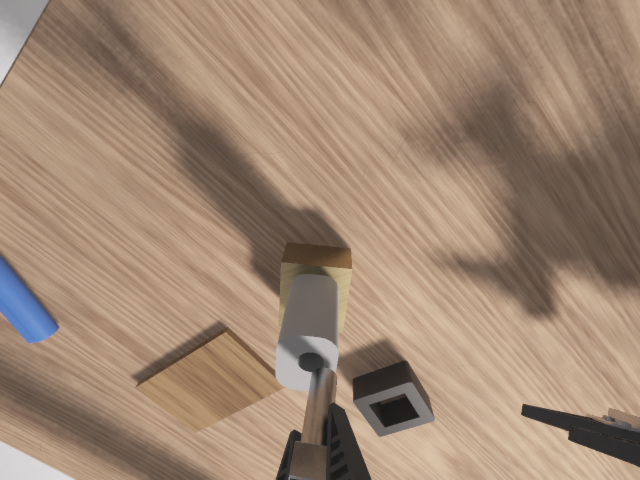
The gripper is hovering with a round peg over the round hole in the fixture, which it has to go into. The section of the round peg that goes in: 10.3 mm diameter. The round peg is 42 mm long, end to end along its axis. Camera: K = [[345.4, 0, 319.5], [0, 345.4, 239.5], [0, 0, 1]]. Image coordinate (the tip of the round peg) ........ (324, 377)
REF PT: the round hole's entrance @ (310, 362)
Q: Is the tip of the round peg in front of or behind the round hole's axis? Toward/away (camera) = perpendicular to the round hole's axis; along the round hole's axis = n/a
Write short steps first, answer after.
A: Leading end at (324, 377), round hole at (310, 362)
Gap along the axis ≈ 2.7 mm
Pushed straight in, it lands at (324, 371)
Its miss has a component of 8.1 px away from the viewer
Scale that way ≈ 1.8 px/mm
Offset = 8.1 / 1.8 = 4.5 mm
Answer: Behind
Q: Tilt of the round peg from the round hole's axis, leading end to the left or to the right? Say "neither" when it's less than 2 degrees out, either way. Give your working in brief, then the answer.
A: Leading end at (324, 377)
30 mm back along its center line: (315, 452)
If it were straight, that would be at (320, 452)
The difference has a component of 5.5 px to the left
At about 3.14 px/mm, that's 5.5 / 3.14 = 1.8 mm
Its rear end leans asin(1.8 / 30) = 3° that way, so its leading end points to the right
Answer: Right
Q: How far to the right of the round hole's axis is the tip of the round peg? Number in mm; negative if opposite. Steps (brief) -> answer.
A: Leading end at (324, 377), round hole at (310, 362)
Gap along the axis ≈ 2.7 mm
Pushed straight in, it lands at (324, 371)
Its miss has a component of 14.4 px to the right
Scale that way ≈ 2.5 px/mm
Offset = 14.4 / 2.5 = 5.8 mm
Answer: 5.8
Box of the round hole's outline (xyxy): [297, 352, 324, 372]
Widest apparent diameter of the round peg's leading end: 26 px
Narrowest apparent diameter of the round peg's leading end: 18 px
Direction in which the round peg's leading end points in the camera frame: [0.11, -0.45, 0.88]
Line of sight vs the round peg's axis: 49 degrees
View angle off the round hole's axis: 47 degrees
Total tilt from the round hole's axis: 3 degrees
